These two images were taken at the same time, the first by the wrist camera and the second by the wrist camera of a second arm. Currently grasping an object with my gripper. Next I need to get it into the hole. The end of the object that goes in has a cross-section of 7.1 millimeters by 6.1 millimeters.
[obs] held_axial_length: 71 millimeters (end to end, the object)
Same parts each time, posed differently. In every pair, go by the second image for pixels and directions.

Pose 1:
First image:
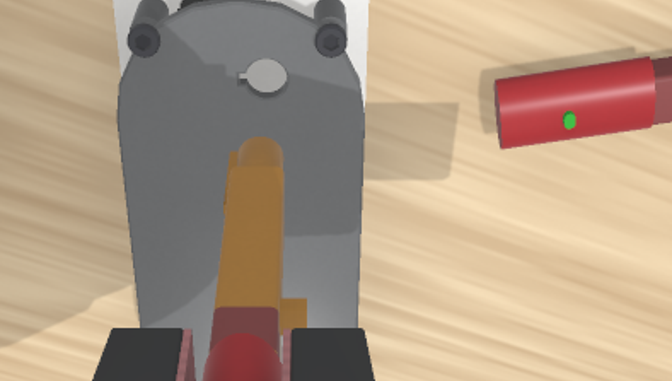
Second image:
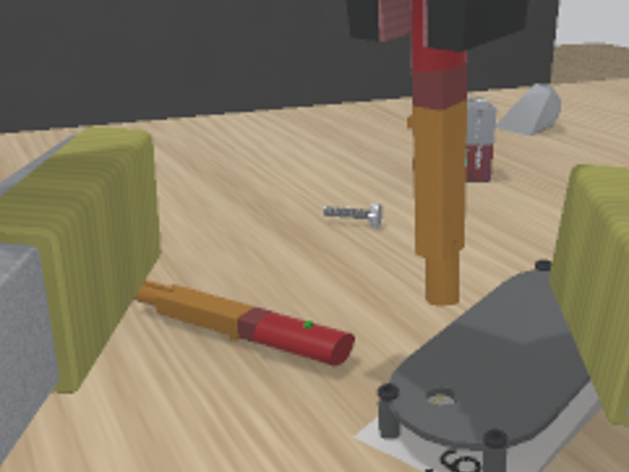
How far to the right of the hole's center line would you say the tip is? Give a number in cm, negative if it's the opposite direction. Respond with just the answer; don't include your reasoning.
0.00
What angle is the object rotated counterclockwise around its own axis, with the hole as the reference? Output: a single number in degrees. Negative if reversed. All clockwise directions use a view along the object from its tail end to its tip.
0
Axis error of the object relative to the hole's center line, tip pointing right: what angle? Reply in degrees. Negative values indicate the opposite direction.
0
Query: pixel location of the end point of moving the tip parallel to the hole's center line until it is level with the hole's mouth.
(440, 395)

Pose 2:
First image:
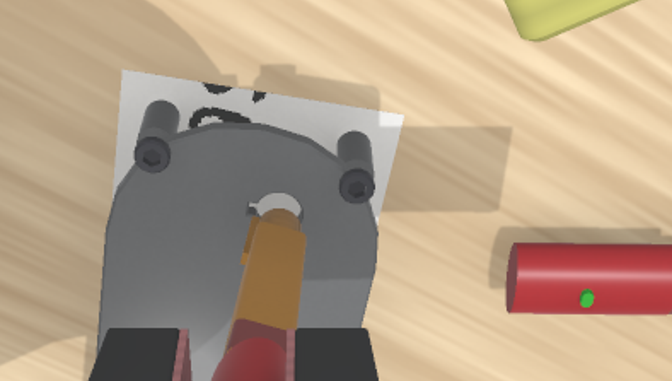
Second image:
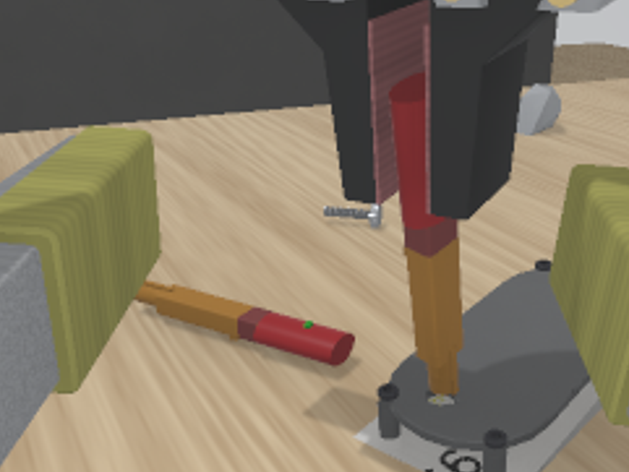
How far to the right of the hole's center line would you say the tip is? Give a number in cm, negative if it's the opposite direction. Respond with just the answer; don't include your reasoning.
0.04
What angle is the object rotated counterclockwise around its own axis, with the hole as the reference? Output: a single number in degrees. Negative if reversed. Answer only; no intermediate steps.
-6
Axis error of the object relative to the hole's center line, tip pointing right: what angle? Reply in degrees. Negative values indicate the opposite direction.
3
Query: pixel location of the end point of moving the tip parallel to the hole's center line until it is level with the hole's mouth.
(442, 391)

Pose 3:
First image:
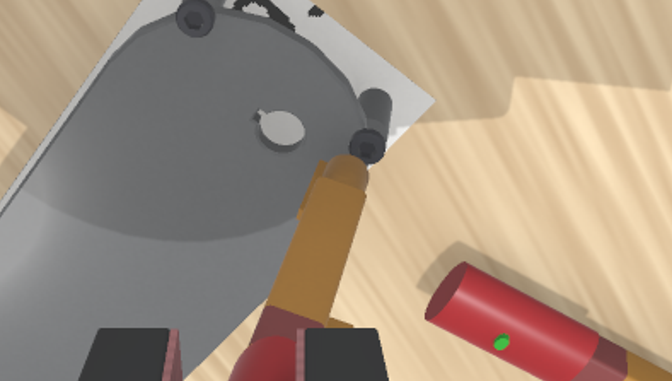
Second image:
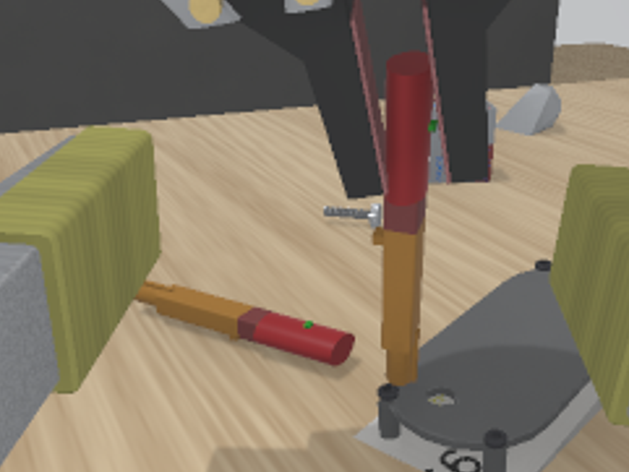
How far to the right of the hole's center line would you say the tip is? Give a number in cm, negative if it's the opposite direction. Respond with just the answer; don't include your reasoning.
-0.92
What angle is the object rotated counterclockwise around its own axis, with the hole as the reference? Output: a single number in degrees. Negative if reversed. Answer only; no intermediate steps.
22
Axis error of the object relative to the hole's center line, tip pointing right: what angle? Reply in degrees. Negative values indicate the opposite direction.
-3
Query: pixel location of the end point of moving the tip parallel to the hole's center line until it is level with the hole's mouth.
(399, 384)
